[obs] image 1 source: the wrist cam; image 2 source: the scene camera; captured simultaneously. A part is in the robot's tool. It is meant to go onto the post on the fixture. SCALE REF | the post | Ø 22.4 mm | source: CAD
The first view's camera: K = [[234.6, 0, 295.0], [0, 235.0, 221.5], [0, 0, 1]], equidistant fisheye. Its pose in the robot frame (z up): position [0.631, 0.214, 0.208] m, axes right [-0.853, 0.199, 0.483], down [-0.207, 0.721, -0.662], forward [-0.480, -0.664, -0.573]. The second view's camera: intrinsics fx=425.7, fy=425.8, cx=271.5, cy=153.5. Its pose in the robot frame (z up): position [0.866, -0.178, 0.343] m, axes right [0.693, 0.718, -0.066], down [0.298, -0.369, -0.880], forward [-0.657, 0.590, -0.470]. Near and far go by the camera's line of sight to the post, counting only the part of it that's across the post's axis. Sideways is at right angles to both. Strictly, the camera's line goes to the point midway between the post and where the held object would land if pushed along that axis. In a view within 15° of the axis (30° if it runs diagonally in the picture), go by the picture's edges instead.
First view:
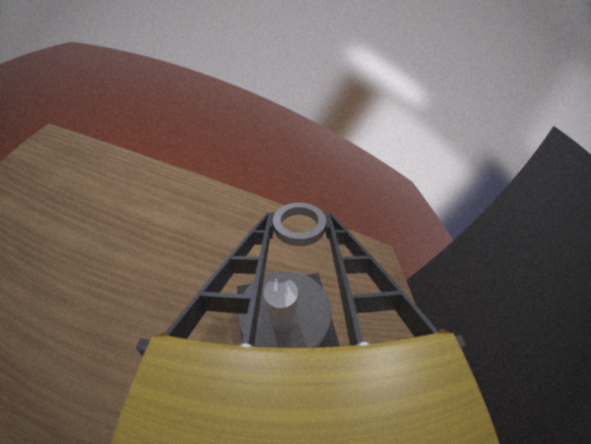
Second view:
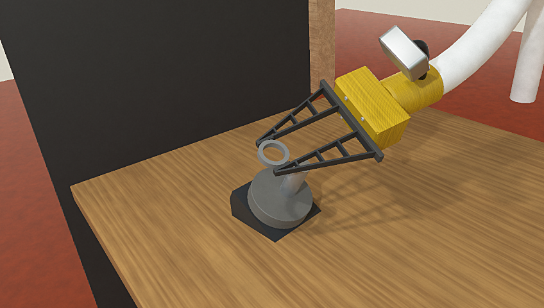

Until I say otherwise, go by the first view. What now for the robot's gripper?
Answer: Tilt the part's back end 4° toward the viewer, pivoting on its leading end. Shift the part 14.1 mm to the left and 41.2 mm toward the viewer. Then slide it straight on.
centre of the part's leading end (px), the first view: [299, 227]
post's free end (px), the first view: [280, 292]
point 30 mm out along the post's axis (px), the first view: [277, 268]
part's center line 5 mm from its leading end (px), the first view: [299, 222]
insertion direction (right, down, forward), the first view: [0.00, 0.68, 0.73]
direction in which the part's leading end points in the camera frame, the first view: [-0.01, 0.73, 0.68]
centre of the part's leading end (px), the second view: [272, 156]
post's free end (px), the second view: [302, 164]
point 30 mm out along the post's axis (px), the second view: [311, 149]
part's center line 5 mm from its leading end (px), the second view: [273, 153]
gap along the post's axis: 16.8 mm
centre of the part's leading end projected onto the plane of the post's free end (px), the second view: [268, 164]
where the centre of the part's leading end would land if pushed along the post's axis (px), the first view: [299, 242]
